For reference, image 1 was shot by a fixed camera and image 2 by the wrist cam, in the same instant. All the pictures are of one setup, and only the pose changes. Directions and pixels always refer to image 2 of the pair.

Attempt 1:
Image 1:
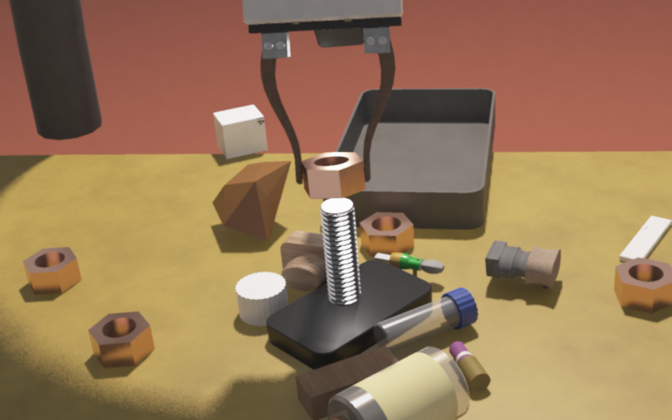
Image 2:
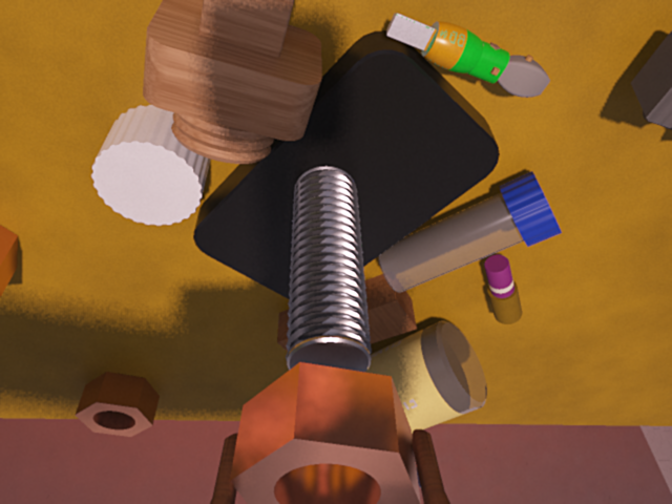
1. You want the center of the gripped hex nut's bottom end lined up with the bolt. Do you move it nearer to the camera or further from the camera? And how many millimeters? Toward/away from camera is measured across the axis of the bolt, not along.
2.9 mm nearer
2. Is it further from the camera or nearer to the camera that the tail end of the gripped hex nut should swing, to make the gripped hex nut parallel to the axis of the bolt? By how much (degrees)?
8° further

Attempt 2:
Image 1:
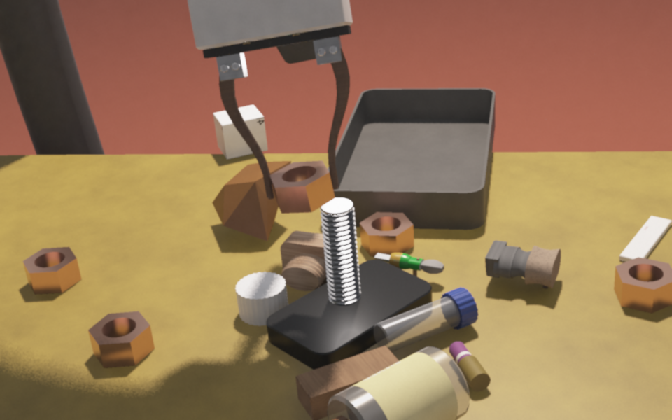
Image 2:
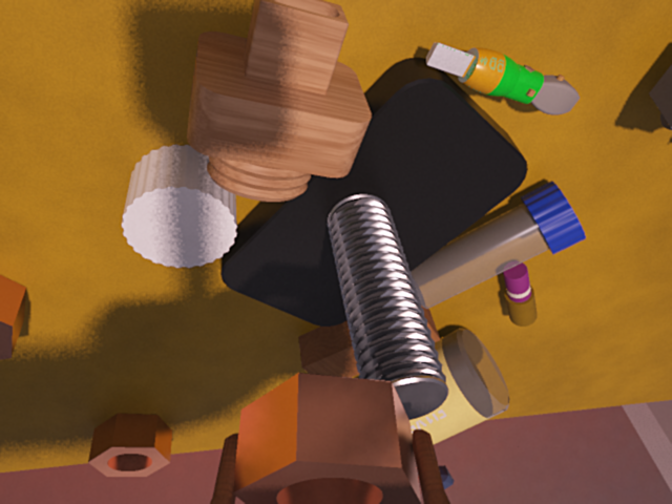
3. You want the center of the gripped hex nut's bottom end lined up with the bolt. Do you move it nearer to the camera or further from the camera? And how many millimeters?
7.7 mm further
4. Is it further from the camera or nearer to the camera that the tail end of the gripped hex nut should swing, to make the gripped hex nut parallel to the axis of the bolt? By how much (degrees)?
1° further

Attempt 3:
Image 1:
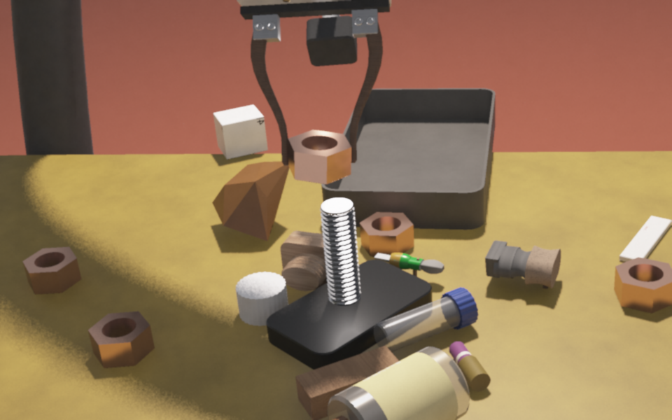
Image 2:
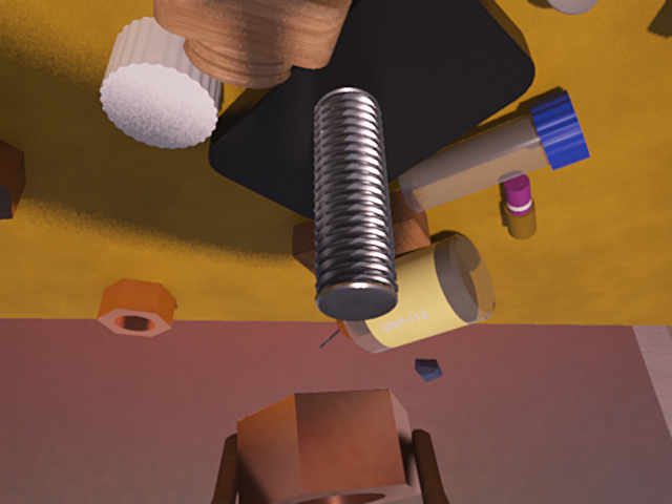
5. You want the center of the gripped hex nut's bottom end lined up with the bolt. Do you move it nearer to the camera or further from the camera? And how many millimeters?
3.4 mm nearer
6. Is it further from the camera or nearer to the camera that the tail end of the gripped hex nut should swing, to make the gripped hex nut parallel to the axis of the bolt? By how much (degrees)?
0°
